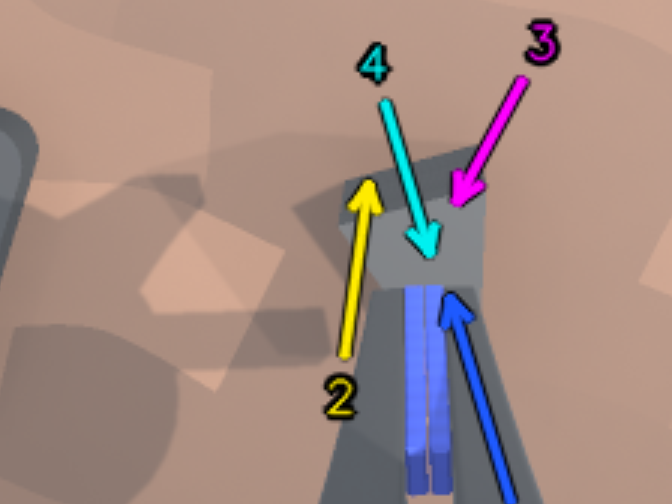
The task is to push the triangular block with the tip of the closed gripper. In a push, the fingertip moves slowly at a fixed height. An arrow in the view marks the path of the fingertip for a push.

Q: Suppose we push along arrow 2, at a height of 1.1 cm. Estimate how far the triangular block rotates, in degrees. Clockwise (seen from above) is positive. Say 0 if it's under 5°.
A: 27
